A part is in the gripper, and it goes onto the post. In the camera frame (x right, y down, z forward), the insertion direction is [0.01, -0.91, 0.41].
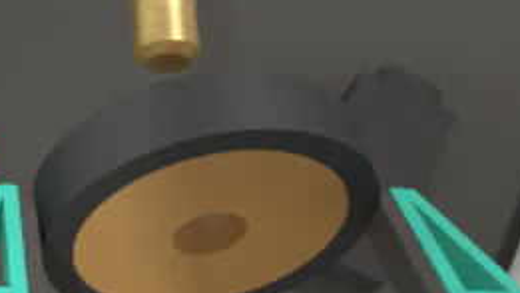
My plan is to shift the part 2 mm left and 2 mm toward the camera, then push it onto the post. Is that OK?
No. Swing the part's back end 10° left and 13° away from the camera, pivoting on its leading end. Then make that move, and push it straight on.
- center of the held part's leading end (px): [192, 173]
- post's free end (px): [167, 63]
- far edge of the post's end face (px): [168, 72]
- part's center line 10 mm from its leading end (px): [209, 233]
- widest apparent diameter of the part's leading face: 334 px
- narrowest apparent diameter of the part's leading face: 181 px
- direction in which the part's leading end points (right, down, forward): [-0.12, -0.77, 0.62]
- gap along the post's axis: 16 mm
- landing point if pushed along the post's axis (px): [183, 66]
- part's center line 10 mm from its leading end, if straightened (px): [197, 242]
